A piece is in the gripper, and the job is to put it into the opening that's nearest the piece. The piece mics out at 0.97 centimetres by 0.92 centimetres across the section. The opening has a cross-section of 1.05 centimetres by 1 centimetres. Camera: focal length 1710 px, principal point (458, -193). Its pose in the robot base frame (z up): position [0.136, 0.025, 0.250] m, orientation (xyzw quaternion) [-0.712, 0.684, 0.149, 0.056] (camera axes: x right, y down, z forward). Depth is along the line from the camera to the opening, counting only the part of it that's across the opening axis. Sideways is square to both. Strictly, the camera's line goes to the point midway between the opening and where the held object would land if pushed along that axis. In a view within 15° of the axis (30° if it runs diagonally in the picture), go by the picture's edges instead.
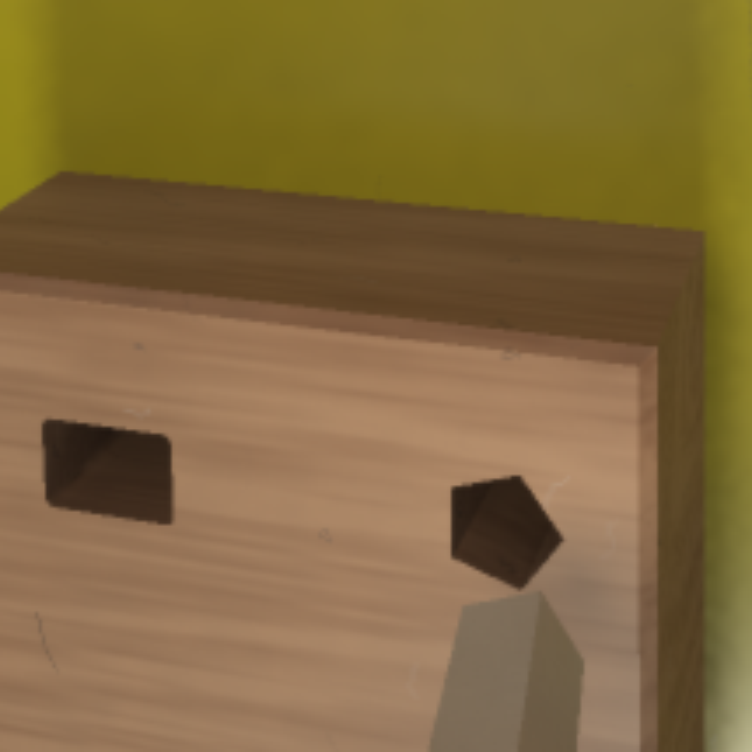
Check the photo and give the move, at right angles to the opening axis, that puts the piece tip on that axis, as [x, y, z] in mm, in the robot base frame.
[-1.9, 6.1, 0.0]
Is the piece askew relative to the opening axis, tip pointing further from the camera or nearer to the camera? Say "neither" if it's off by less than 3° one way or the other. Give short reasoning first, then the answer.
Tip at (515, 649)
10 mm back along its center line: (503, 723)
If it were straight, that would be at (478, 735)
The difference has a component of 21.0 px nearer to the camera
At about 12.59 px/mm, that's 21.0 / 12.59 = 1.7 mm
Its back end leans asin(1.7 / 10) = 10° that way, so its tip points further from the camera
=> Further
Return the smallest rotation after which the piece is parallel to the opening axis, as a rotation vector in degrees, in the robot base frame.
[-10, -7, 0]
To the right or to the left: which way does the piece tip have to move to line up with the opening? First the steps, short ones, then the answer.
Tip at (515, 649), opening at (501, 530)
Gap along the axis ≈ 18.2 mm
Pushed straight in, it lands at (571, 522)
Its miss has a component of 59.9 px to the right
Scale that way ≈ 12.11 px/mm
Offset = 59.9 / 12.11 = 4.9 mm
=> Left
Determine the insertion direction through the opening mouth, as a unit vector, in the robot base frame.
[0.00, 0.00, -1.00]
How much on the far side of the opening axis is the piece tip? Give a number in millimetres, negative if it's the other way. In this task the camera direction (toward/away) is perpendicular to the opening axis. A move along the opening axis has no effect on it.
-4.0
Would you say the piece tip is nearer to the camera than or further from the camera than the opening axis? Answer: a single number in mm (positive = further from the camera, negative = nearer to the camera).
-4.0
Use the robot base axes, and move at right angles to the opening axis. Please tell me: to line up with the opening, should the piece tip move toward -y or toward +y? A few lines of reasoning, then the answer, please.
Move to the right ≈ -4.9 mm, along [-0.37, -0.93, 0.00]
Move further from the camera ≈ 4.0 mm, along [-0.93, 0.37, 0.00]
y: -4.9 × -0.93 + 4.0 × 0.37 = 6.0 mm
=> +y
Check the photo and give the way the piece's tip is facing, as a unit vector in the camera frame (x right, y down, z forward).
[0.12, -0.02, 0.99]
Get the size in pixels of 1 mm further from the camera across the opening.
10.4
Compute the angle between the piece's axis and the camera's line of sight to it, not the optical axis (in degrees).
28
